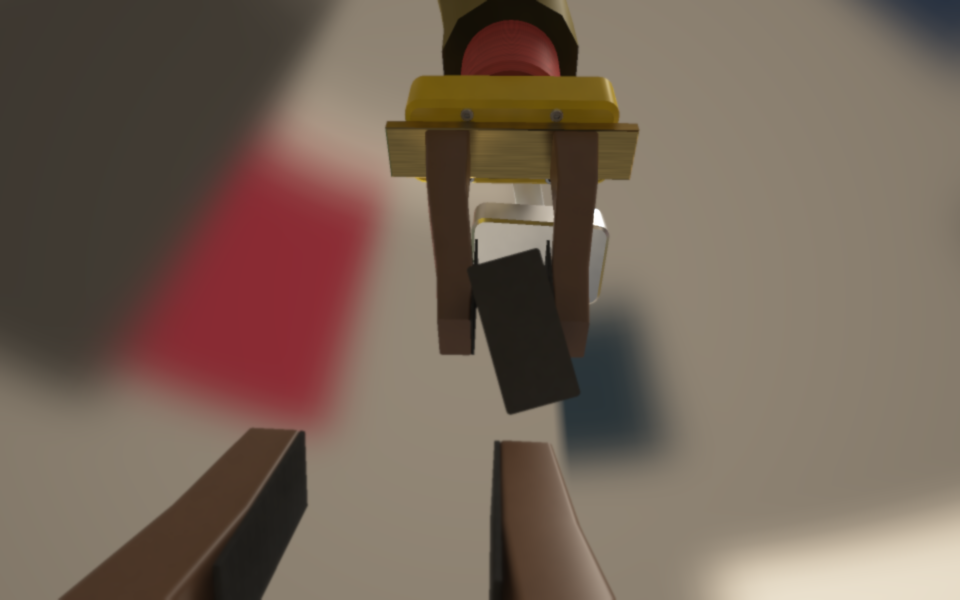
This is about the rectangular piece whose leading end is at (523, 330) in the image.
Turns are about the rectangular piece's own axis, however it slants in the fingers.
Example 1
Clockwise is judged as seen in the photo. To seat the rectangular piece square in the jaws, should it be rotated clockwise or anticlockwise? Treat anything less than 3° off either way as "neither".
clockwise
